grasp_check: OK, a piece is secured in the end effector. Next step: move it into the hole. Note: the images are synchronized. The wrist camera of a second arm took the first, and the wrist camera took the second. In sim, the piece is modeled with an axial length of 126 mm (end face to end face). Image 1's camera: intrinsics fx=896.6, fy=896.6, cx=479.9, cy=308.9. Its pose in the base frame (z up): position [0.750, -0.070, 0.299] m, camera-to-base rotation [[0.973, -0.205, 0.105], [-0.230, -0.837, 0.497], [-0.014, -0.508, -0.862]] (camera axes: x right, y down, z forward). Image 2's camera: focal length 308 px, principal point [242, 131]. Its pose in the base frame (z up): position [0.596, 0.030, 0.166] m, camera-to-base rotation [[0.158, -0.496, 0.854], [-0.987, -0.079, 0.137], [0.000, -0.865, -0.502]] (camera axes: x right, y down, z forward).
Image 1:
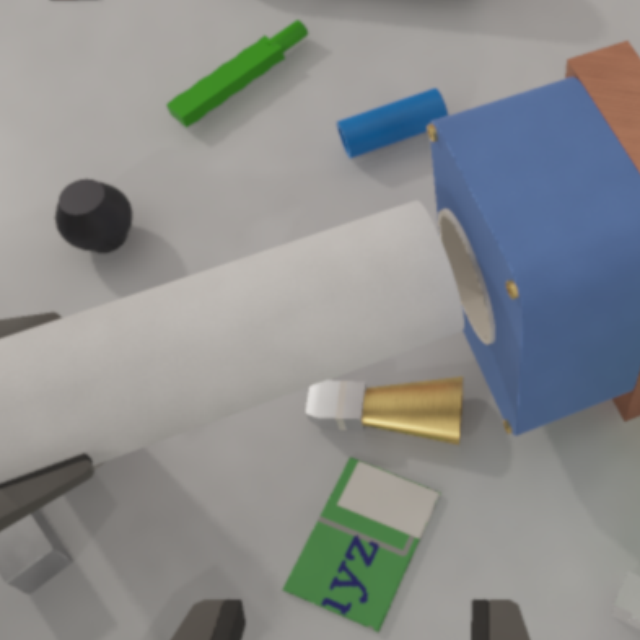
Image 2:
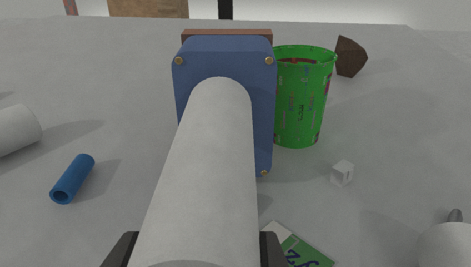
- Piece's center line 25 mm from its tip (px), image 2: [217, 125]
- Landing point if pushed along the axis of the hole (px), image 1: [466, 256]
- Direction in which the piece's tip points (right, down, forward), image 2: [0.00, -0.50, 0.86]
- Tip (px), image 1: [438, 266]
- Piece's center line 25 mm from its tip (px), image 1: [356, 294]
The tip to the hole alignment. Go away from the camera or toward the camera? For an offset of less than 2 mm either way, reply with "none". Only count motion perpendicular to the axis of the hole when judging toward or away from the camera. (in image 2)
Away
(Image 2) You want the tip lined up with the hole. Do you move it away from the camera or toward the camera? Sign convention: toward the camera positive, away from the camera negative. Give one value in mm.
-17.0
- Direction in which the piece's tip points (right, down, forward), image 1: [0.92, -0.33, 0.18]
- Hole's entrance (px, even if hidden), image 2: [216, 123]
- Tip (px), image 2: [220, 106]
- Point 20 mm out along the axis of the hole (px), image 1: [402, 299]
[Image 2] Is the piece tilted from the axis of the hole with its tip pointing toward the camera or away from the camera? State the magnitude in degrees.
0.0°
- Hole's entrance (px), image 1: [463, 277]
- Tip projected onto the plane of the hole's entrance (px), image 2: [220, 100]
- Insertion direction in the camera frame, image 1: [0.92, -0.33, 0.18]
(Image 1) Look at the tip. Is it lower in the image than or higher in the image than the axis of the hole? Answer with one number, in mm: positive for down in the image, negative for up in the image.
-5.8
